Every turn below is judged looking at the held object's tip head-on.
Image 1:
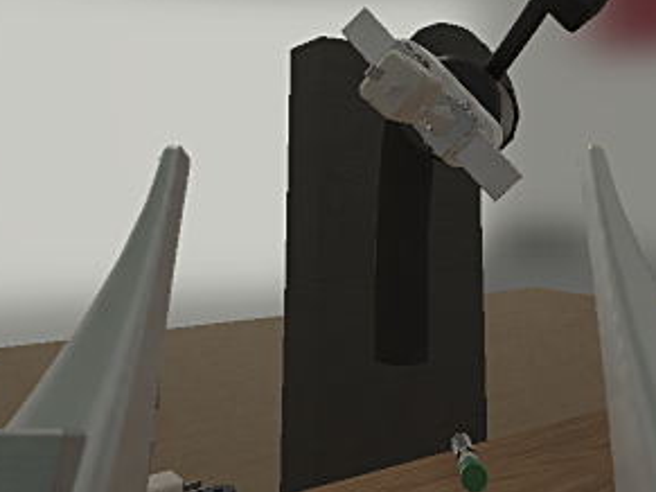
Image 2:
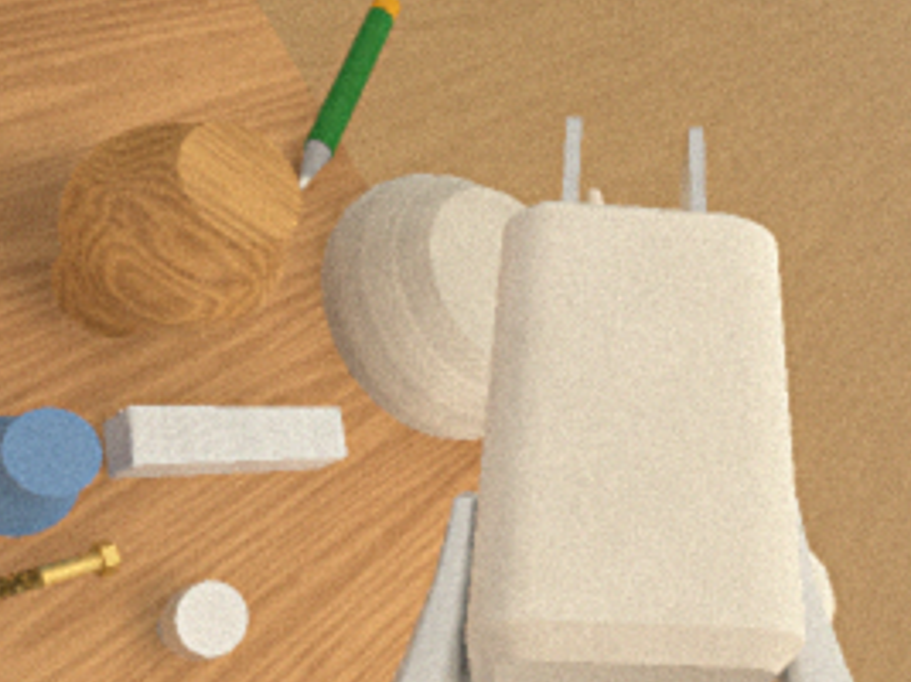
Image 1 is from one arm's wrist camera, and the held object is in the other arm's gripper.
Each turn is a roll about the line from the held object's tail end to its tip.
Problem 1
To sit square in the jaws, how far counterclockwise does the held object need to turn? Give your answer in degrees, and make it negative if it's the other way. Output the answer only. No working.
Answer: -7

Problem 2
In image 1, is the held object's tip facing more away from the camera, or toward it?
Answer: Toward
